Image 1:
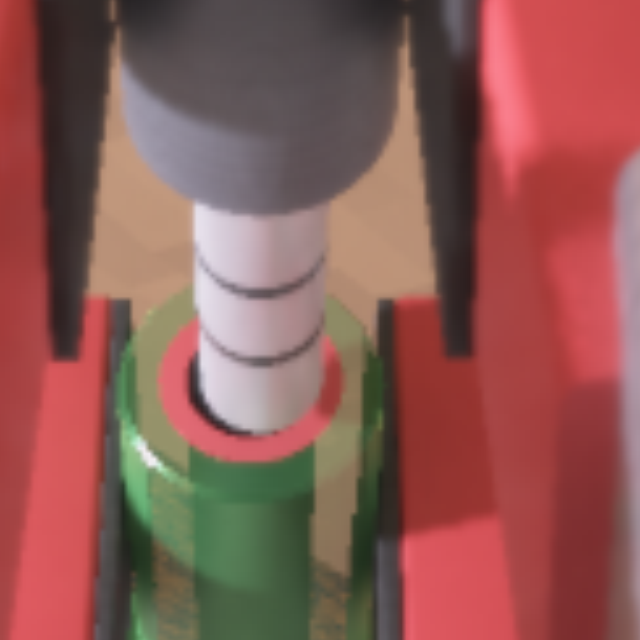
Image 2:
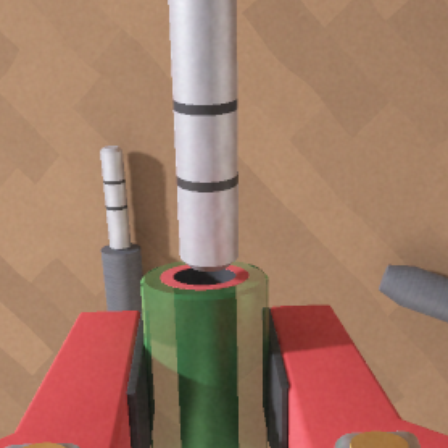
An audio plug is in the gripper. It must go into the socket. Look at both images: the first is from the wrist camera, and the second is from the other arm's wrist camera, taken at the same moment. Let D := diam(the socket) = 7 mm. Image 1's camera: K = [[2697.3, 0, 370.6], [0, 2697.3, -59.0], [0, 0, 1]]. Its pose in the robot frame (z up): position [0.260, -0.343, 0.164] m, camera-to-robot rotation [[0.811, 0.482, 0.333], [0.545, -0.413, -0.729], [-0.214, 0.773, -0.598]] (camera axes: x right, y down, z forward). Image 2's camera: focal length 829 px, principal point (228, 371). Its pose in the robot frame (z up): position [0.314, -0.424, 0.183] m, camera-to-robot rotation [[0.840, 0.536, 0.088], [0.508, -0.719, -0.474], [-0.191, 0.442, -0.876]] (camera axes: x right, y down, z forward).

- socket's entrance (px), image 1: (251, 380)
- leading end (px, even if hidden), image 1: (261, 383)
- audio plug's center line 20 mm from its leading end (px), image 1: (261, 203)
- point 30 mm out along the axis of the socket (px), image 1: (247, 32)
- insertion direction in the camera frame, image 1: [-0.03, 0.65, 0.76]
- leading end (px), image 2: (209, 263)
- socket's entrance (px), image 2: (204, 276)
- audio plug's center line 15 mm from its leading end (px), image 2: (206, 123)
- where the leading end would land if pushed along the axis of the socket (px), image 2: (210, 279)
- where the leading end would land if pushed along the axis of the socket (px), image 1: (261, 400)

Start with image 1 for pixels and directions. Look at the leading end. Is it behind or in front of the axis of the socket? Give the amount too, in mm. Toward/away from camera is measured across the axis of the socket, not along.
in front, 1.2 mm

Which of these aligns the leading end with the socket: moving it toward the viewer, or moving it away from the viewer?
away

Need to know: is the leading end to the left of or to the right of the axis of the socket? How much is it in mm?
right, 0.6 mm

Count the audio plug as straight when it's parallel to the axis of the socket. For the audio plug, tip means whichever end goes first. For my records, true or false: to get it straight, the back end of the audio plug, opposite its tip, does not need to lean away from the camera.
False

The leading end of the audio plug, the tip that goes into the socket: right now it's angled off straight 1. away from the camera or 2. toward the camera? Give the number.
1
